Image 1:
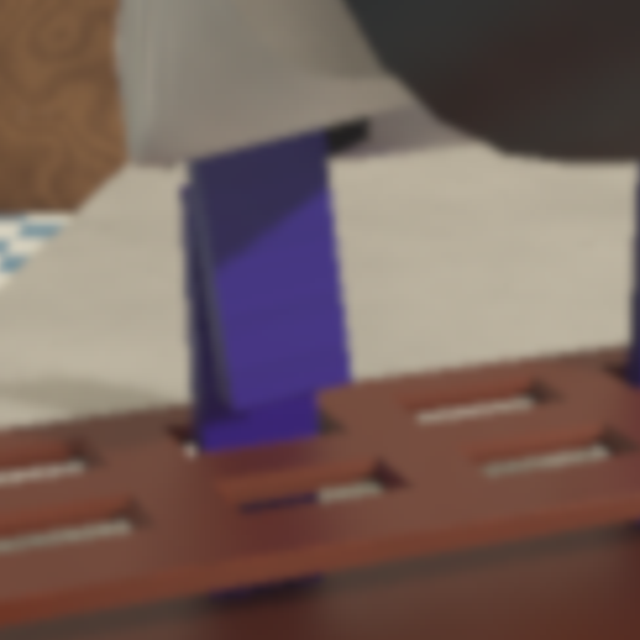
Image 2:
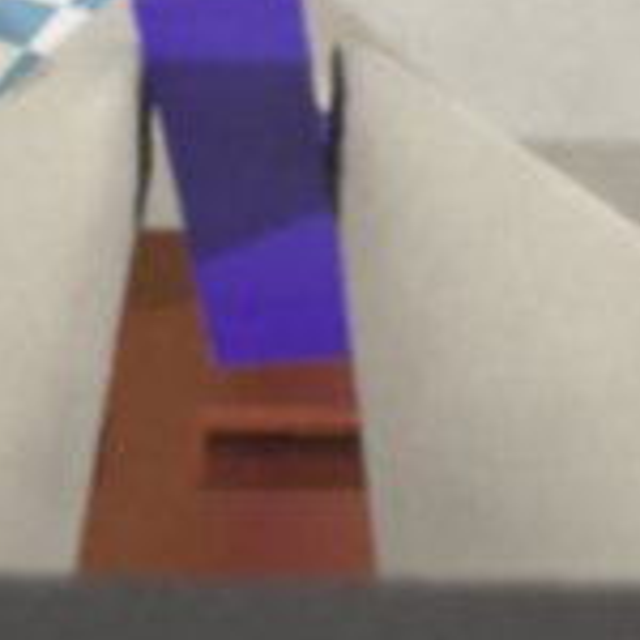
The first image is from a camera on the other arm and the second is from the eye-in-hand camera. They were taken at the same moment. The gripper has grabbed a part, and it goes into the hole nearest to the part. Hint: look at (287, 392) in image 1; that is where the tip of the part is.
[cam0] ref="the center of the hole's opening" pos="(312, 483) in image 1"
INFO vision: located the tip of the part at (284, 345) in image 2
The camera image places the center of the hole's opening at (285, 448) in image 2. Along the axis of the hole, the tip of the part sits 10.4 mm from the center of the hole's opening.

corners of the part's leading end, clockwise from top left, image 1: (220, 401), (338, 372), (353, 383), (234, 414)
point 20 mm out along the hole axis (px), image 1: (308, 341)
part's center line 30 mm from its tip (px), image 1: (259, 176)
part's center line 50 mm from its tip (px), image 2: (229, 54)
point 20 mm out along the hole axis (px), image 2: (282, 350)
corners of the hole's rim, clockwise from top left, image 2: (205, 415), (367, 417), (369, 482), (199, 480)
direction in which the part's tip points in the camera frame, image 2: [0.11, 0.77, 0.63]
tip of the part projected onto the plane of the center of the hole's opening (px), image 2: (285, 394)
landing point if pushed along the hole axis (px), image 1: (289, 463)

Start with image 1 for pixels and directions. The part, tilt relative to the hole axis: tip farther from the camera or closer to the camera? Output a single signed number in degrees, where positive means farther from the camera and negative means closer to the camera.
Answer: 2

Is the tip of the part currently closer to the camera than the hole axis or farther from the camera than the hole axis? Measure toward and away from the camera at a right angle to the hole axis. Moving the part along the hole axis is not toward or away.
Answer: farther

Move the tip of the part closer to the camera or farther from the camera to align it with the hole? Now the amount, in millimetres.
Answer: closer, 8 mm

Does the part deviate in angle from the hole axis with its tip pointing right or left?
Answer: right

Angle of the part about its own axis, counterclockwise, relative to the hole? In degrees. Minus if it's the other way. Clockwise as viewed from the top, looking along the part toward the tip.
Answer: 2

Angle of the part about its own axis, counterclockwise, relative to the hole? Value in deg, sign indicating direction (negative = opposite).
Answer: 2

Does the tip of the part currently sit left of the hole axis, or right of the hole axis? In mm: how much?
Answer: left, 3 mm
